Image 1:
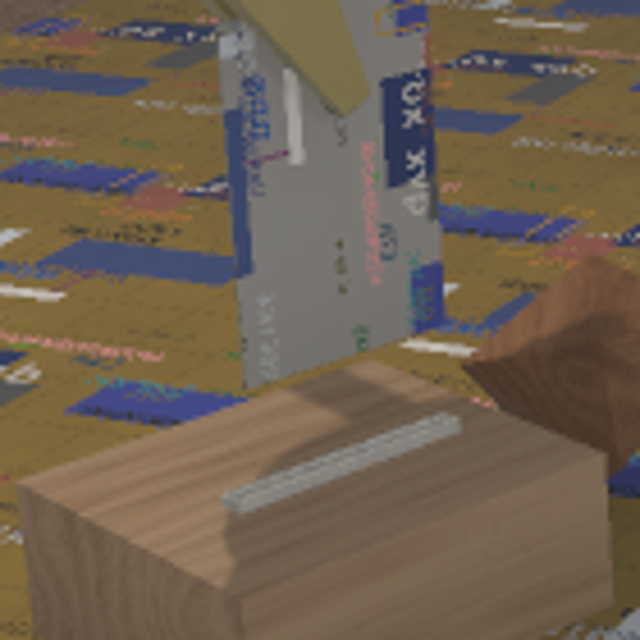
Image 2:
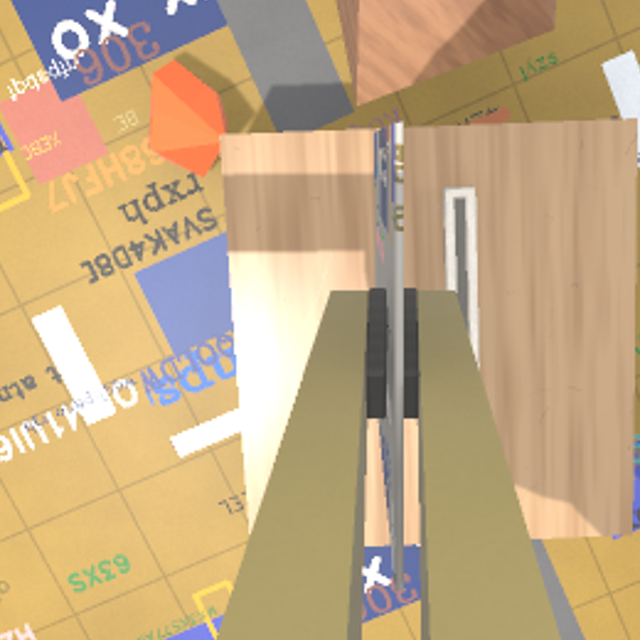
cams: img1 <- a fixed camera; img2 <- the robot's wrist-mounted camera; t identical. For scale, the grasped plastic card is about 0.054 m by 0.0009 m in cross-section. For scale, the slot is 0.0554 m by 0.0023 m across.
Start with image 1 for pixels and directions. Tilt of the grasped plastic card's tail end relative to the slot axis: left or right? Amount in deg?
Right, 1°
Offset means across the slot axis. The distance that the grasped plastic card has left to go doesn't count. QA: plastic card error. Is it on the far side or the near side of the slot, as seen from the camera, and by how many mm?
Far side, 23.6 mm
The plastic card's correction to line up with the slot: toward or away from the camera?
Toward
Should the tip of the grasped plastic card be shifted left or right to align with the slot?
Left
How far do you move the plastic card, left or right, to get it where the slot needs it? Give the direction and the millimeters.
2.6 mm left
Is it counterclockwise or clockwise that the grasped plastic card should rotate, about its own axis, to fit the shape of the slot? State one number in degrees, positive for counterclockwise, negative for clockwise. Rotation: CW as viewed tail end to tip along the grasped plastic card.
2
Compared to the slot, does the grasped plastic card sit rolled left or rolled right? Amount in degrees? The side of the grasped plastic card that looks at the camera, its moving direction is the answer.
Left, 2°
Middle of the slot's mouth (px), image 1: (344,454)
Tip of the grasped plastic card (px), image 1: (347,356)
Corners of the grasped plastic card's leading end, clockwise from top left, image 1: (249,387), (438,326), (440,327), (251,388)
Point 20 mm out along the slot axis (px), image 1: (336,371)
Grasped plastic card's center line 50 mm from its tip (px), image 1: (333,151)
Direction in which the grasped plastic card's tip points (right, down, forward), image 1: [0.00, 0.96, 0.28]
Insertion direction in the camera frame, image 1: [0.03, 0.97, 0.26]
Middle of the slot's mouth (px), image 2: (463,324)
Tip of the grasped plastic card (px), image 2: (377,268)
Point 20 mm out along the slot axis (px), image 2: (471,343)
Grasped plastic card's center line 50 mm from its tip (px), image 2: (386,312)
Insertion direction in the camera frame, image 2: [-0.02, -0.20, 0.98]
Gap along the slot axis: 14.2 mm
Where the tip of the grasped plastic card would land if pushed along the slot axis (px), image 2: (377,260)
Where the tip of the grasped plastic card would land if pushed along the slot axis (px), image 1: (352,413)
